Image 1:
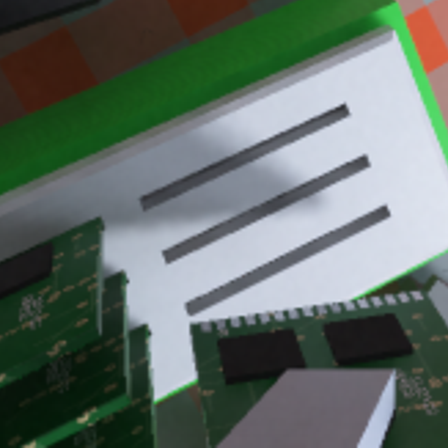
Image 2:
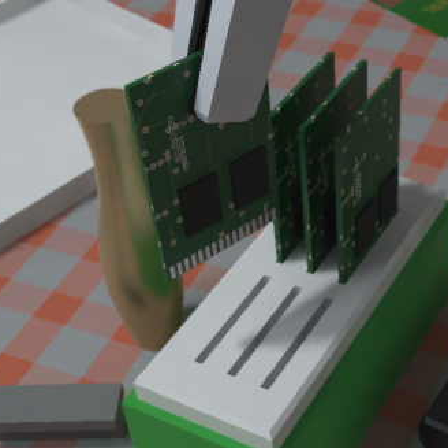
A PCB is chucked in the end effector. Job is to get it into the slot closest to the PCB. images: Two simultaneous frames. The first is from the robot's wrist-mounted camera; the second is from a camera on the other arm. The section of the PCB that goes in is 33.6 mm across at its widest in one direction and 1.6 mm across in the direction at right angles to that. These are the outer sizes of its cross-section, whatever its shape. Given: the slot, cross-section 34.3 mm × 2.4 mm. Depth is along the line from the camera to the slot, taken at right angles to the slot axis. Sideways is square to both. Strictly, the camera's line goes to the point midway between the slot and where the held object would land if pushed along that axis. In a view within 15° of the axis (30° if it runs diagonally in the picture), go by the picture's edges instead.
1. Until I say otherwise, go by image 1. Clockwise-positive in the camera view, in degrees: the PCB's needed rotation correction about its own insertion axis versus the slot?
-21°
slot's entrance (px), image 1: (290, 259)
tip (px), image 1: (311, 310)
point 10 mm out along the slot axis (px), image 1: (298, 279)
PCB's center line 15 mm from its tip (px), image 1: (326, 350)
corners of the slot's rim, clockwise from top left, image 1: (183, 304), (386, 203), (391, 216), (189, 317)
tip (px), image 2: (224, 247)
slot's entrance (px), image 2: (234, 317)
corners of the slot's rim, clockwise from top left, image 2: (264, 275), (271, 277), (202, 364), (194, 361)
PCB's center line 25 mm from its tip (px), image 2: (211, 161)
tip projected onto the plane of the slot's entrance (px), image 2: (234, 317)
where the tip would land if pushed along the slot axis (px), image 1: (290, 259)
